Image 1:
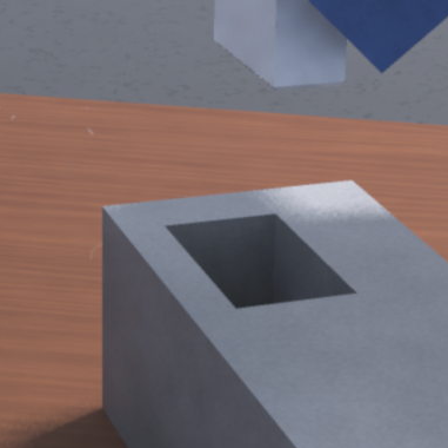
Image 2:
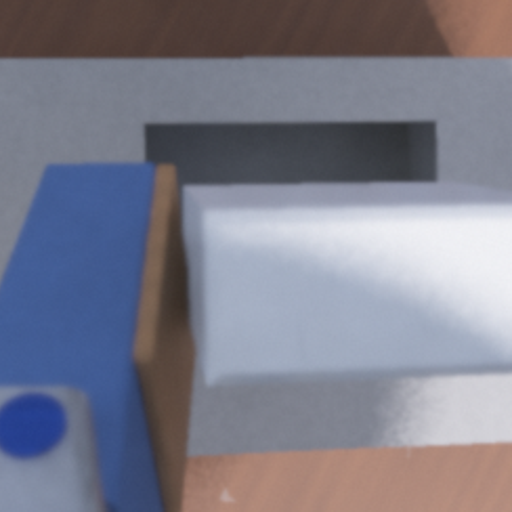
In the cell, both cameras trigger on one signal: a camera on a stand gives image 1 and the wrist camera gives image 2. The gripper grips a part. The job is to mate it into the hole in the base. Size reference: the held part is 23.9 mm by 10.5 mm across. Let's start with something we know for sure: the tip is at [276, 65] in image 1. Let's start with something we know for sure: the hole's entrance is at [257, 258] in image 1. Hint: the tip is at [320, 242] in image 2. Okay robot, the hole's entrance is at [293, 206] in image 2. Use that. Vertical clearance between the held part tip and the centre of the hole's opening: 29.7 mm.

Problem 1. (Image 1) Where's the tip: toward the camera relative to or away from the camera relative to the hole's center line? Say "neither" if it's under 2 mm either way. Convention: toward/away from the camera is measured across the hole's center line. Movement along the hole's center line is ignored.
neither
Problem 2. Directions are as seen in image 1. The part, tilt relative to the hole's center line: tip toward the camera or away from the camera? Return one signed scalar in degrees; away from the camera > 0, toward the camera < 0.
0
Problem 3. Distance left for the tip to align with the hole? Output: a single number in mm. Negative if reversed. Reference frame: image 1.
2
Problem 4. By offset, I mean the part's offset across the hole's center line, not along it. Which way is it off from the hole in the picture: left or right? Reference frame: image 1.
Right
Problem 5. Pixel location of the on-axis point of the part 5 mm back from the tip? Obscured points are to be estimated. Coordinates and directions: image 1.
[278, 30]
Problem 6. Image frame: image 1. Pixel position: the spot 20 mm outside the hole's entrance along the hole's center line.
[261, 129]
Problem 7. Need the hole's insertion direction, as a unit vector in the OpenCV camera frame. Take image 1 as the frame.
[-0.04, 0.91, 0.40]
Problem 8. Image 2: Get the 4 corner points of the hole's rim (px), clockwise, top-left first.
[143, 122], [436, 120], [438, 287], [147, 295]
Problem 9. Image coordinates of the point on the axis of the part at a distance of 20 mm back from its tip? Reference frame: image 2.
[353, 263]
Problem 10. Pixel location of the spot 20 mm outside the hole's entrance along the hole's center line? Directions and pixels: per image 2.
[314, 217]
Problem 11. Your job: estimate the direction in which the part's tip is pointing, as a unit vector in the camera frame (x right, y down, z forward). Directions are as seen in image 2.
[-0.17, -0.05, 0.98]
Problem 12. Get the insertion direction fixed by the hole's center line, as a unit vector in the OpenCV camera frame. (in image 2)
[-0.17, -0.05, 0.98]
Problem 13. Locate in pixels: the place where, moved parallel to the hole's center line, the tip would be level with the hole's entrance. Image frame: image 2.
[288, 222]
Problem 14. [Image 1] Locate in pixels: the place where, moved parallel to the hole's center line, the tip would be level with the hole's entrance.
[269, 258]
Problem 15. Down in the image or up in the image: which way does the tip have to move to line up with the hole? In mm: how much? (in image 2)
up, 2 mm
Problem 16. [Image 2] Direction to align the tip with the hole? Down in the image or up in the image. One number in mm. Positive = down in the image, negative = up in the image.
-2
